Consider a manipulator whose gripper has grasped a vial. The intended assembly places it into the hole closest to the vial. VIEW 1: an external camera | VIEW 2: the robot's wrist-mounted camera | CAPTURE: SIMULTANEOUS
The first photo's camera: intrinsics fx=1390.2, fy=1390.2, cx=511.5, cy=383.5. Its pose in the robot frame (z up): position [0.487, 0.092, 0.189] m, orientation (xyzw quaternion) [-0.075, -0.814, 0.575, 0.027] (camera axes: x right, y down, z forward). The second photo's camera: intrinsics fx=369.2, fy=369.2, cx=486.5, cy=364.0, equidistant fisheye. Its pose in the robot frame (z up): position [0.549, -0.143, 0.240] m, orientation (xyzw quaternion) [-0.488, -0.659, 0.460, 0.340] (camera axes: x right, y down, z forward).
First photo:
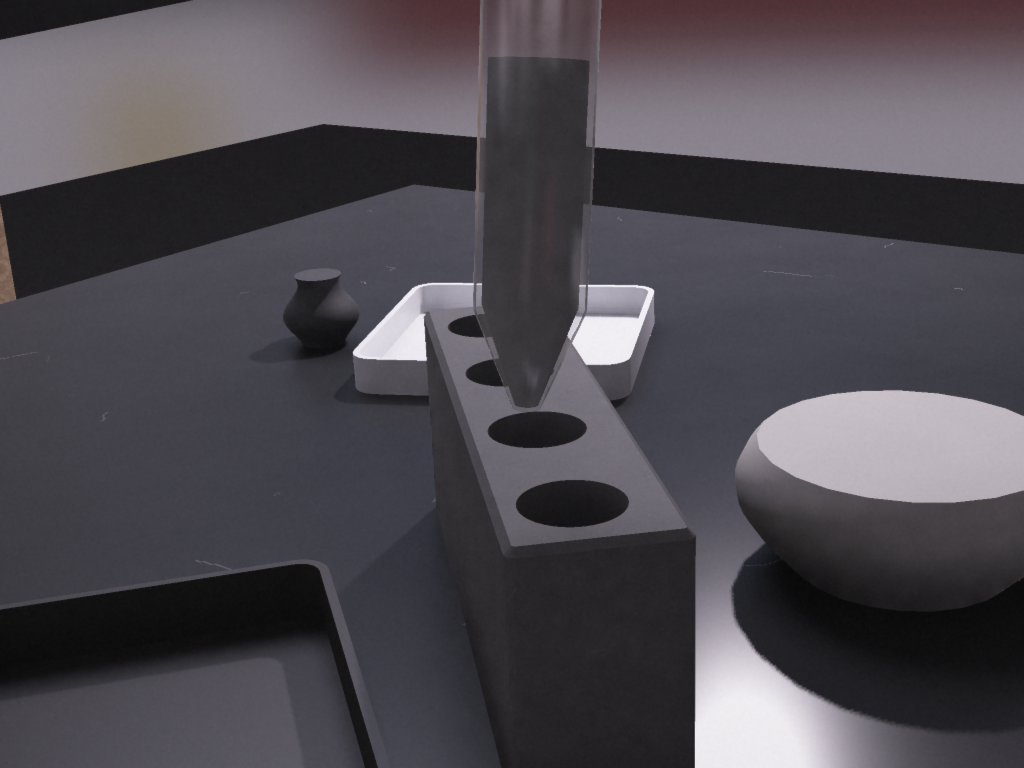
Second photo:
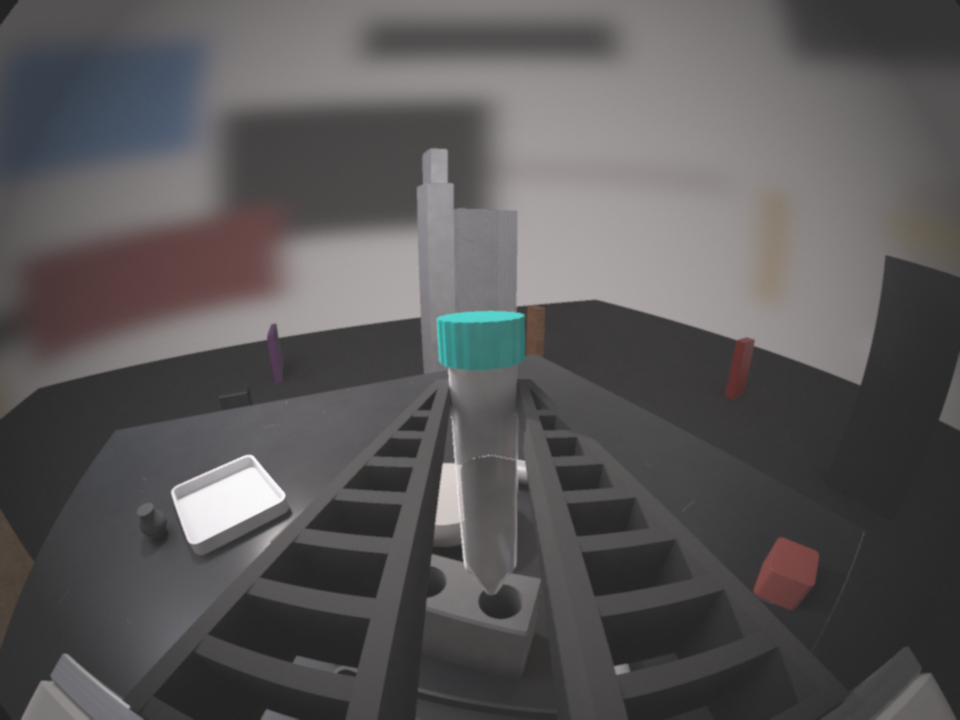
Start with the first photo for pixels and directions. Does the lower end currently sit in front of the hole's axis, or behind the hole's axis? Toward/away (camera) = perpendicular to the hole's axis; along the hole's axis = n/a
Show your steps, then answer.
The first photo: lower end at (526, 408), hole at (572, 502)
The second photo: lower end at (491, 590), hole at (500, 601)
Let g be the gap along the axis, d the offset away from the first photo's camera, and s the offset to the right in the first photo
s ≈ -8.8 mm
In the first photo it looks 19.5 mm out along the axis: 0.91 g + 0.42 d + 0.01 s = 19.5
In the second photo it looks -4.6 mm across the axis (right is positive): -0.92 d + 0.39 s = -4.6
Solving: g = 20.9 mm, d = 1.3 mm
Answer: behind
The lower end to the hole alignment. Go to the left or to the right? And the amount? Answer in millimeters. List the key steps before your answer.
Lower end at (526, 408), hole at (572, 502)
Gap along the axis ≈ 21.0 mm
Pushed straight in, it lands at (530, 501)
Its miss has a component of 41.9 px to the left
Scale that way ≈ 4.77 px/mm
Offset = 41.9 / 4.77 = 8.8 mm
Answer: right, 8.8 mm
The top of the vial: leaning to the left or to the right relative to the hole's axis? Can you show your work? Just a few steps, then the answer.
Lower end at (526, 408)
50 mm back along its center line: (535, 163)
If it were straight, that would be at (516, 165)
The difference has a component of 18.6 px to the right
At about 5.15 px/mm, that's 18.6 / 5.15 = 3.6 mm
Its top leans asin(3.6 / 50) = 4° that way, so its lower end points to the left
Answer: right
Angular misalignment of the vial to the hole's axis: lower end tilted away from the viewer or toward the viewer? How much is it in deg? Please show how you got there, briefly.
If it were straight, the vial would be seen about 69° from end-on
It's seen about 73° from end-on
Its top leans 73 - 69 = 4° away from the viewer, so its lower end points toward the viewer
Answer: toward, 4°
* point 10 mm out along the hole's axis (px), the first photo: (570, 458)
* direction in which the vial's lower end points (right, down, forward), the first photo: [-0.03, 0.96, 0.27]
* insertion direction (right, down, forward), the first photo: [0.04, 0.94, 0.34]
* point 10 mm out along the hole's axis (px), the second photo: (501, 590)
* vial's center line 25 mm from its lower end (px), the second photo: (490, 554)
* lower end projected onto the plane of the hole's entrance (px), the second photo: (491, 612)
